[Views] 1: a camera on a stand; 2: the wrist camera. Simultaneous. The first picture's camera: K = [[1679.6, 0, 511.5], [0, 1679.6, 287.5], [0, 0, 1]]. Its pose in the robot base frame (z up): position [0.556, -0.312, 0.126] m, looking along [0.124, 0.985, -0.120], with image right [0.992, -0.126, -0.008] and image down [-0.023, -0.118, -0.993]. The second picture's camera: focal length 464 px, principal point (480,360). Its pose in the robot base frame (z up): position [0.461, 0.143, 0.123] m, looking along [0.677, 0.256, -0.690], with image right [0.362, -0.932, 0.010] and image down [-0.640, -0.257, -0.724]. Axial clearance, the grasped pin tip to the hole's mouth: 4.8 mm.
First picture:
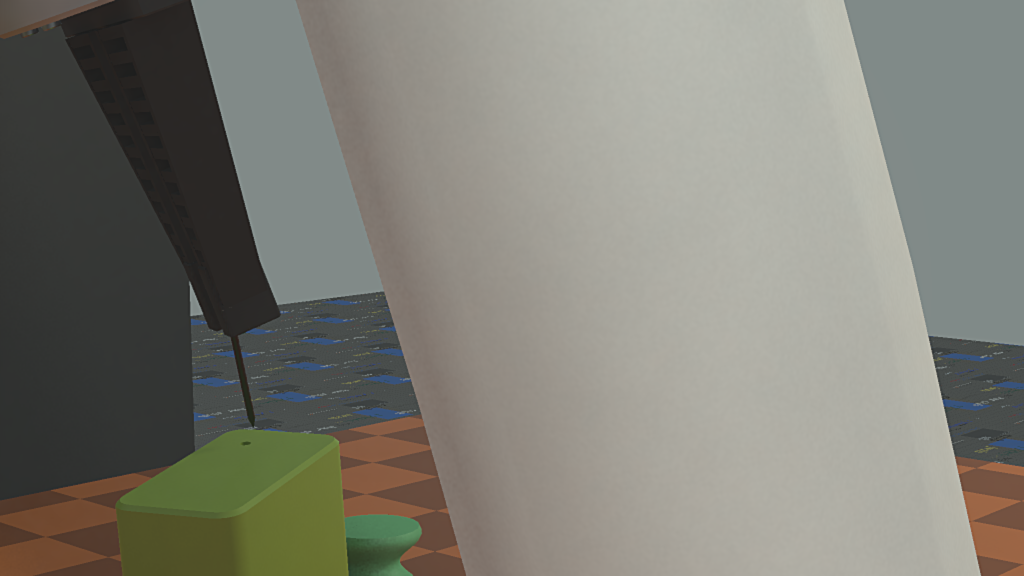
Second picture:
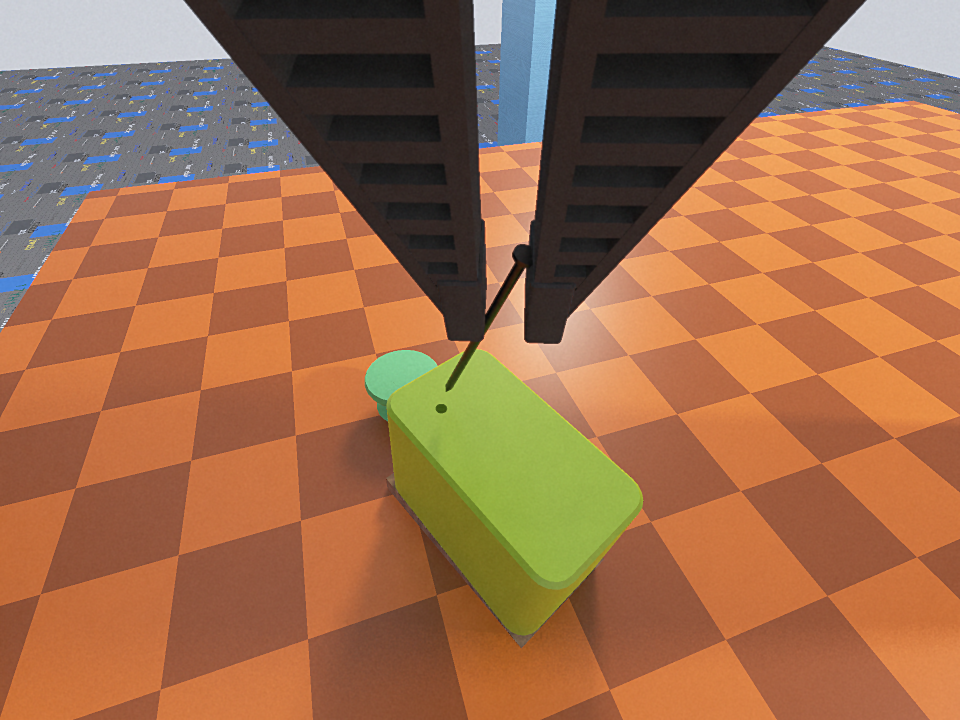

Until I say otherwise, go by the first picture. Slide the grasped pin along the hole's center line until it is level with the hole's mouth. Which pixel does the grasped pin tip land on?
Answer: (254,442)

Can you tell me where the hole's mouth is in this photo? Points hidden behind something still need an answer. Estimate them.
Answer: (245,443)

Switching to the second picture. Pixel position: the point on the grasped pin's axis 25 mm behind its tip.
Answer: (472,346)

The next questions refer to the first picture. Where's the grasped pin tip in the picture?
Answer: (253,427)

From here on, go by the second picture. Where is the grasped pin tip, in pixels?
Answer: (446,391)

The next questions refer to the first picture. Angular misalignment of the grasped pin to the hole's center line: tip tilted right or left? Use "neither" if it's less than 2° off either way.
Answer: right

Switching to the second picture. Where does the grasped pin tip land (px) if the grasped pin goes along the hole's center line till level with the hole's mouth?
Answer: (445,401)

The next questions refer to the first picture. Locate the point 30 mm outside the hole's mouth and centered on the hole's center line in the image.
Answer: (237,345)

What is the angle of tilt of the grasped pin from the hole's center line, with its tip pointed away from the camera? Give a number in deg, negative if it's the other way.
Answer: +16

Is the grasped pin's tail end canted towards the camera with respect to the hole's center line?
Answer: yes

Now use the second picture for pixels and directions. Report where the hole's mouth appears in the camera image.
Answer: (441,408)

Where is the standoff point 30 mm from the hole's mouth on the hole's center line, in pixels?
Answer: (444,334)

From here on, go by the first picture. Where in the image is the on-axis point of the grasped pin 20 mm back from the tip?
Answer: (241,370)

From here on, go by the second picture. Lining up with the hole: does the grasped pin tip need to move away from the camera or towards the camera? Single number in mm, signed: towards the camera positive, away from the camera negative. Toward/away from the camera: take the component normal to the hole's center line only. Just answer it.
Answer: +3

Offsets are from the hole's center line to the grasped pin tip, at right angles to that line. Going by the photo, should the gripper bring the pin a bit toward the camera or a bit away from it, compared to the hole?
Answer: A bit toward the camera, 3 mm.
